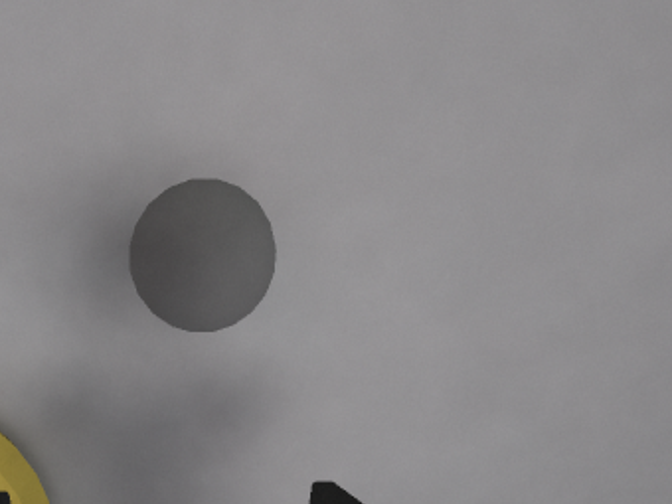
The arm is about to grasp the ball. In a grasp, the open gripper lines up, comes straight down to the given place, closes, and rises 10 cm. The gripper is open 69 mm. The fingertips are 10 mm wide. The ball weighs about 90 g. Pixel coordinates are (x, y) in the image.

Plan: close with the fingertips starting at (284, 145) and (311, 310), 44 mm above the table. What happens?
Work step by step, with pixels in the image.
Way in: clear.
Between the pads: nothing. They close 6 mm to the side of it.
Answer: The fingers miss it, and close on air.
